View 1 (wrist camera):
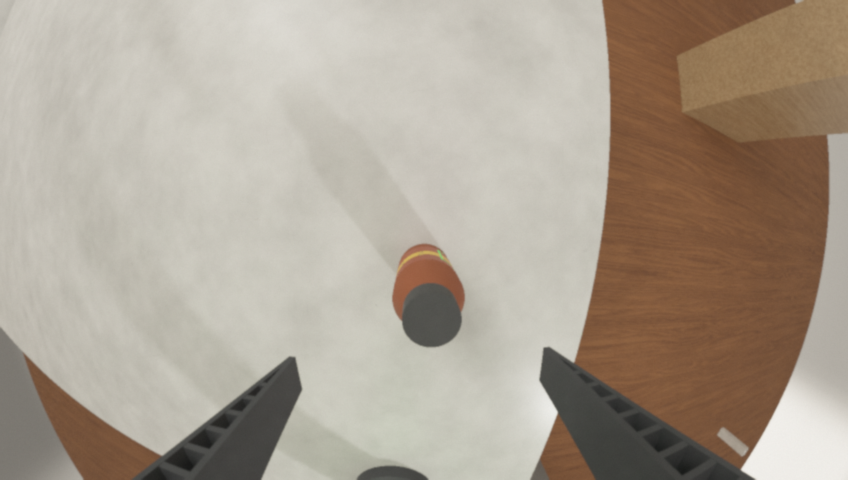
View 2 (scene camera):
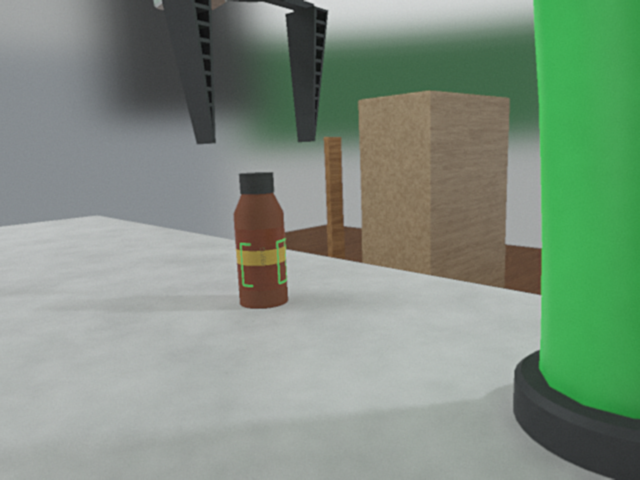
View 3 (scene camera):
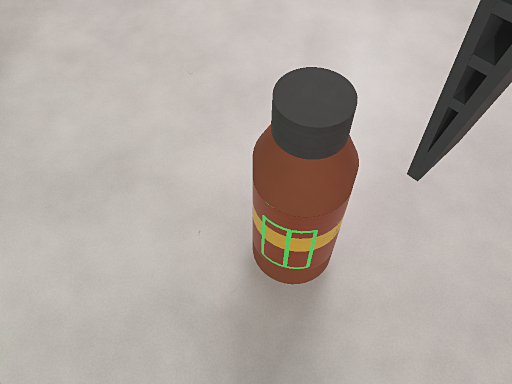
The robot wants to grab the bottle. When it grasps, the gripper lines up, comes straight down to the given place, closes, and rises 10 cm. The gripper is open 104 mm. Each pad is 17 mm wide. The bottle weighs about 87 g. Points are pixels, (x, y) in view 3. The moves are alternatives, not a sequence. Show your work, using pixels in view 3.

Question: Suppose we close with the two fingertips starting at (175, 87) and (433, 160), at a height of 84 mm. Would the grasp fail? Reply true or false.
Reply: Way in: clear.
The fingers overlap it by 24 mm from their tips.
Width at the pads: 33 mm
Once gripped, the pads press on it about 15° from head-on.
Weight: about 87 g
Center of mass: (299, 196), 8 mm horizontally from the middle of where it's gripped
The pads can hold that.
Answer: false

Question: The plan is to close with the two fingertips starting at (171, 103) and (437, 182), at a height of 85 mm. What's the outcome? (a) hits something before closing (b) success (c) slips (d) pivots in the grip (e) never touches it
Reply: Way in: clear.
The fingers overlap it by 23 mm from their tips.
Width at the pads: 32 mm
Once gripped, the pads press on it about 25° from head-on.
Weight: about 87 g
Center of mass: (299, 196), 1 mm horizontally from the middle of where it's gripped
The pads can hold that.
Answer: b

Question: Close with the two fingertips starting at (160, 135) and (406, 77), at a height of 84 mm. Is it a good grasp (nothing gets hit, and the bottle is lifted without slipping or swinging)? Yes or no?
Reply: Way in: clear.
The fingers overlap it by 24 mm from their tips.
They meet a corner or a slope.
That's too steep for friction to hold.
Answer: No

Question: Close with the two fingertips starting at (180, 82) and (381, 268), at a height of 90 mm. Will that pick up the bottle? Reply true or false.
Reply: Way in: clear.
The fingers overlap it by 19 mm from their tips.
They meet a corner or a slope.
That's too steep for friction to hold.
Answer: false

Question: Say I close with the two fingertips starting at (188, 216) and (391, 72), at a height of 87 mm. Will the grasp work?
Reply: Way in: clear.
The fingers overlap it by 22 mm from their tips.
Width at the pads: 30 mm
Once gripped, the pads press on it about 25° from head-on.
Weight: about 87 g
Center of mass: (299, 196), 2 mm horizontally from the middle of where it's gripped
The pads can hold that.
Answer: Yes

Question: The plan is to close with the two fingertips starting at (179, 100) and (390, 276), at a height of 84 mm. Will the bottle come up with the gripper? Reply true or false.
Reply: Way in: clear.
The fingers overlap it by 24 mm from their tips.
They meet a corner or a slope.
That's too steep for friction to hold.
Answer: false
